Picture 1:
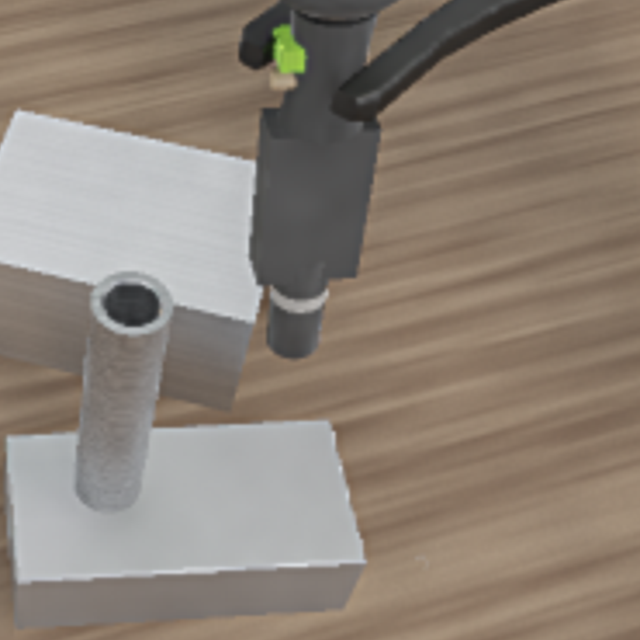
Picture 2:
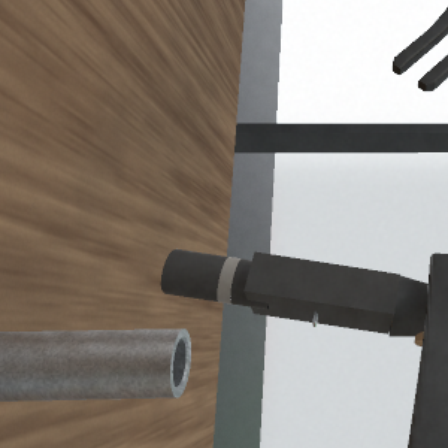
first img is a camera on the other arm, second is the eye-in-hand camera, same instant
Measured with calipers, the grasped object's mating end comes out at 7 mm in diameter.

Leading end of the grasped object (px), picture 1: (292, 341)
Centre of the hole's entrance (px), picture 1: (132, 302)
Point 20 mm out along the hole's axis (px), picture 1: (145, 201)
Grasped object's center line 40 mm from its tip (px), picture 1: (325, 83)
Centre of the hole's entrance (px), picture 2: (181, 362)
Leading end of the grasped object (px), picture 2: (169, 270)
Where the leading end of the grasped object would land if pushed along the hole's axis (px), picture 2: (155, 271)
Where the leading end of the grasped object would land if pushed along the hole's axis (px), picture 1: (289, 351)
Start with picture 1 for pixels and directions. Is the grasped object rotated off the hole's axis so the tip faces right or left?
Right
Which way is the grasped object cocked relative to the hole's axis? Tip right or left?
Right
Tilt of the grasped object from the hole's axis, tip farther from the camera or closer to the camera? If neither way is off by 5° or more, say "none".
Closer
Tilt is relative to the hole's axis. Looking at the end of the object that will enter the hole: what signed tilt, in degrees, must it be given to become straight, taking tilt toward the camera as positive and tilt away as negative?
-7°
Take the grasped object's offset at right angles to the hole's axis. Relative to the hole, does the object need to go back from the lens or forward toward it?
Back from the lens, 3 mm.
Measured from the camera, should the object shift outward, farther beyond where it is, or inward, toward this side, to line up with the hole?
Outward
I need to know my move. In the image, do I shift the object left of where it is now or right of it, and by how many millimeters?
Left of it, 22 mm
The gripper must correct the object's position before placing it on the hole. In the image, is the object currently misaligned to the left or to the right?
To the right
